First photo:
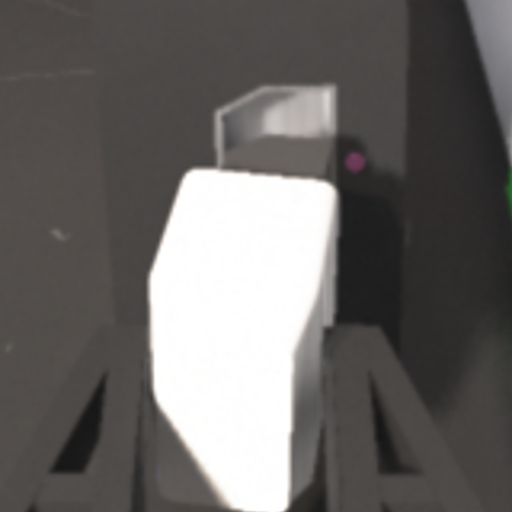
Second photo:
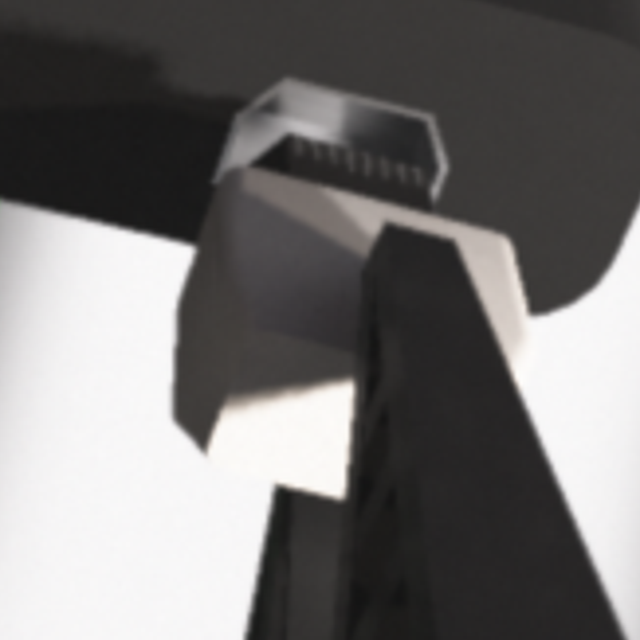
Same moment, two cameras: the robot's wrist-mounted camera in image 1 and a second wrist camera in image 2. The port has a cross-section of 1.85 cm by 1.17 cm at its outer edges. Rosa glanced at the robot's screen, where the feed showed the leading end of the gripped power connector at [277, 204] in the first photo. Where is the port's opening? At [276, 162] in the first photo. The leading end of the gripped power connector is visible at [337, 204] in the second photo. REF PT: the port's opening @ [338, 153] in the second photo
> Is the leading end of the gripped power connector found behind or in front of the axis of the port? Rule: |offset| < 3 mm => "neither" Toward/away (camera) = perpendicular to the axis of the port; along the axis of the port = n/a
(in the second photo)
neither
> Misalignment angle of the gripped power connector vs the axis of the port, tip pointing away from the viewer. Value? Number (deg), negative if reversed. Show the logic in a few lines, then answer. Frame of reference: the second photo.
Tip at [337, 204]
20 mm back along its center line: [348, 325]
If it were straight, that would be at [333, 356]
The difference has a component of 29.4 px toward the viewer
At about 9.86 px/mm, that's 29.4 / 9.86 = 3.0 mm
Its back end leans asin(3.0 / 20) = 9° that way, so its tip points away from the viewer
Answer: 9
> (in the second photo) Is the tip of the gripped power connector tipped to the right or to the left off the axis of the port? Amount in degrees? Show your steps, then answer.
Tip at [337, 204]
20 mm back along its center line: [348, 325]
If it were straight, that would be at [333, 356]
The difference has a component of 14.0 px to the right
At about 12.76 px/mm, that's 14.0 / 12.76 = 1.1 mm
Its back end leans asin(1.1 / 20) = 3° that way, so its tip points to the left
Answer: left, 3 deg
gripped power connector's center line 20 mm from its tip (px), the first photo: [247, 324]
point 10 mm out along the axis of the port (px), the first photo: [277, 217]
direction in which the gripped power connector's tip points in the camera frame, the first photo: [0.15, -0.47, 0.87]
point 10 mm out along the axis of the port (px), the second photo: [337, 220]
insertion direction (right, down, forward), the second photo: [-0.01, -0.48, 0.88]
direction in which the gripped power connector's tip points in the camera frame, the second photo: [-0.07, -0.35, 0.93]
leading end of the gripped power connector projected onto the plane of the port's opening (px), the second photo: [338, 153]
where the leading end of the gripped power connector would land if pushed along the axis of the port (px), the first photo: [276, 162]
